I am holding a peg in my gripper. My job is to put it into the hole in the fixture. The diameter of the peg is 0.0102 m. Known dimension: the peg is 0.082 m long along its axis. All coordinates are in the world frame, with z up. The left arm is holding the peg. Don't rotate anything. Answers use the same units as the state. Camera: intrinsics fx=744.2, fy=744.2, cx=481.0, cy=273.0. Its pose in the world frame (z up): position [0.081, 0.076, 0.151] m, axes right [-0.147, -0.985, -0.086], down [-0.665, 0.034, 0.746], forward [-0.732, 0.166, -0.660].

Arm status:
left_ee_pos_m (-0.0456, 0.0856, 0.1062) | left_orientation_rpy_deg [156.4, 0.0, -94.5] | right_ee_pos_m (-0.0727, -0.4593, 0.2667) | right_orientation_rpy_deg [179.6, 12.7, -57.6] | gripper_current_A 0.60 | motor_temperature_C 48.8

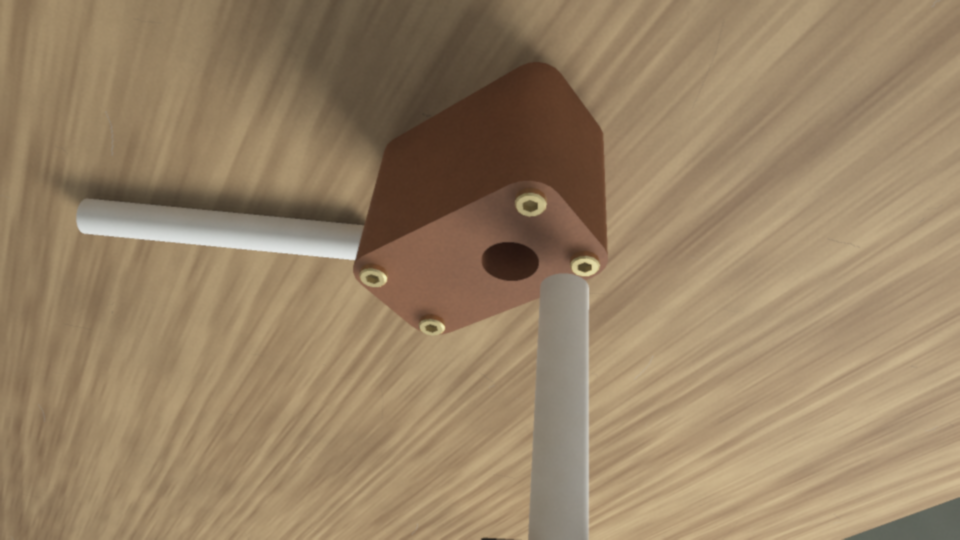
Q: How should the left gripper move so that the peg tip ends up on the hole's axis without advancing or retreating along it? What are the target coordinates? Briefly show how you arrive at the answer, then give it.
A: Now at (-0.0456, 0.0856, 0.1062)
Move by (0.0011, 0.0118, 0.0000)
x: -0.0456 + 0.0011 = -0.0445
y: 0.0856 + 0.0118 = 0.0974
z: 0.1062 + 0.0000 = 0.1062
Answer: (-0.0445, 0.0974, 0.1062)
